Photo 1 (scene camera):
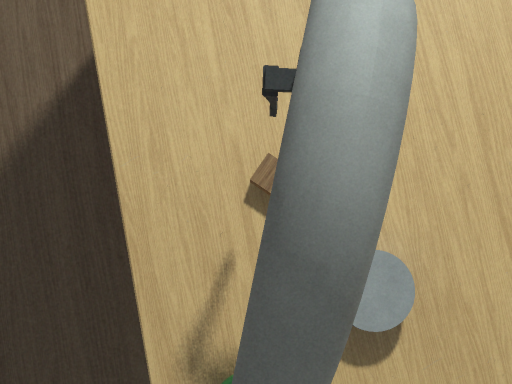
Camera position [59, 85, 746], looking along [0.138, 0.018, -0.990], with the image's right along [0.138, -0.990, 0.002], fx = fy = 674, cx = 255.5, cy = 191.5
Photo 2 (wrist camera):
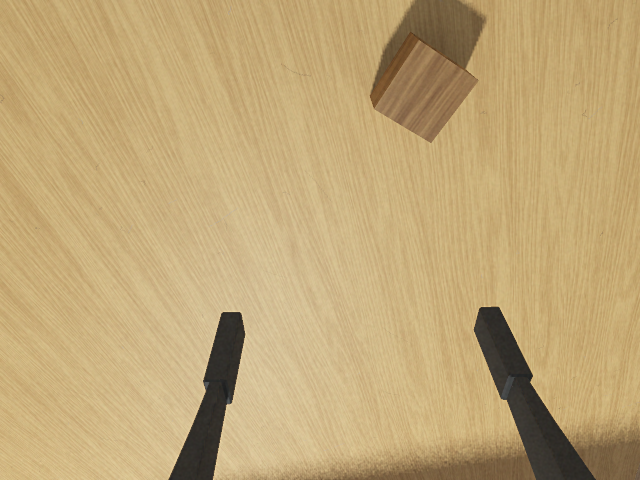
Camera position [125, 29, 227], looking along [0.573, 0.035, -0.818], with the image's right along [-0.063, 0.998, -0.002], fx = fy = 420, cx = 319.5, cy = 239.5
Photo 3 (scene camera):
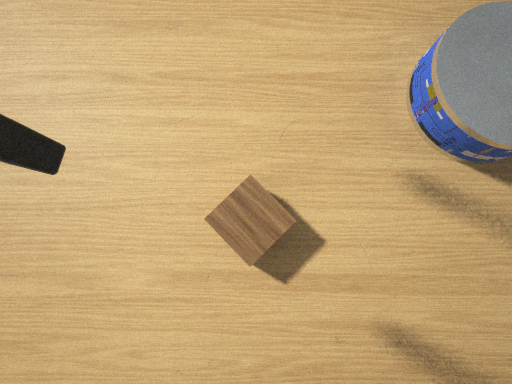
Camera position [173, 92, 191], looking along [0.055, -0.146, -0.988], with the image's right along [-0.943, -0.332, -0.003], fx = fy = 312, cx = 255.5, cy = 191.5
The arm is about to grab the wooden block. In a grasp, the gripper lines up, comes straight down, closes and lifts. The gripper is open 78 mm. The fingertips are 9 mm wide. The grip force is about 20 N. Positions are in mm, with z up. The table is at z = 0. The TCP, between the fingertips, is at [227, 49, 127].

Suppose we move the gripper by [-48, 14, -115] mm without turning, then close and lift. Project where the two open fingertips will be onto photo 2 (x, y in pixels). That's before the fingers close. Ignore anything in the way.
[303, 85] and [461, 80]

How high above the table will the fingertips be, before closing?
11 mm

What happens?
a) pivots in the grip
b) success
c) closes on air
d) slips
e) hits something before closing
e

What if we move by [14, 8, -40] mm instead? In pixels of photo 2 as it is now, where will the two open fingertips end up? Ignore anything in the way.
[278, 278] and [458, 274]

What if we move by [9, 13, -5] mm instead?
[283, 330] and [501, 326]

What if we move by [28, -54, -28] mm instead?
[129, 316] and [312, 312]

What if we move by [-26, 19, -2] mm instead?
[302, 262] and [557, 256]
